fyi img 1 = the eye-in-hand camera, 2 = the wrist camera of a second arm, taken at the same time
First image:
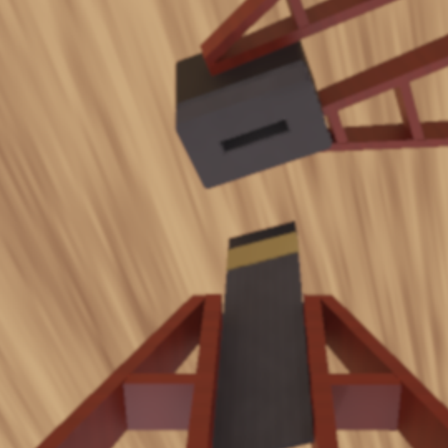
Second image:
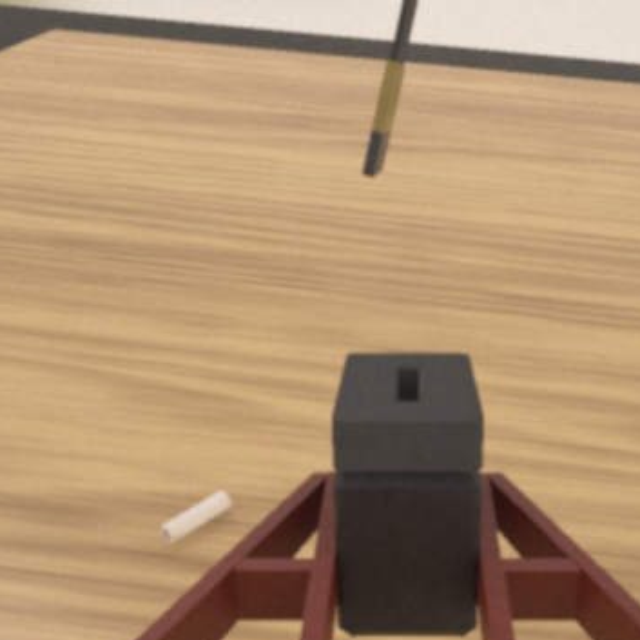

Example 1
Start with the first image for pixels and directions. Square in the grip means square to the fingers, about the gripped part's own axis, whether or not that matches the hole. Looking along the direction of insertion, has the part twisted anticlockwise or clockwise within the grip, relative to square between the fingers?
anticlockwise
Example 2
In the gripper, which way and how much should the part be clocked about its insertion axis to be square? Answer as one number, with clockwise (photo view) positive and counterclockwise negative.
17°
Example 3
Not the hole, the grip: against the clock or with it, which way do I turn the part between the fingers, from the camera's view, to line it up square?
with
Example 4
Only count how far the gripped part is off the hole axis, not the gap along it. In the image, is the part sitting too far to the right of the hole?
No
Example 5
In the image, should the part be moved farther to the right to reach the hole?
Yes
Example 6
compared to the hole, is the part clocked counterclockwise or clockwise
clockwise
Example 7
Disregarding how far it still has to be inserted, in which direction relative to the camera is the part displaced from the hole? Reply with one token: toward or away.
away
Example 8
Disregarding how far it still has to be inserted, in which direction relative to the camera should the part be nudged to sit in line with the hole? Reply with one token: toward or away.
toward
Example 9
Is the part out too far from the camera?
Yes
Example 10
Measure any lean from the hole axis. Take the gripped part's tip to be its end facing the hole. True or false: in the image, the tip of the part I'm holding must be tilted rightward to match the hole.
False
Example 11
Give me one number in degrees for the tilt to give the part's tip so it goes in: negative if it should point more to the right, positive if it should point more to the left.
+3°
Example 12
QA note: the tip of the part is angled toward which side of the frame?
Right
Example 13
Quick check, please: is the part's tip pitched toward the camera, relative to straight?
No
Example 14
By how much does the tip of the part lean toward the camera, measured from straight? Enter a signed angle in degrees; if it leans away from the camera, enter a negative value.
-13°
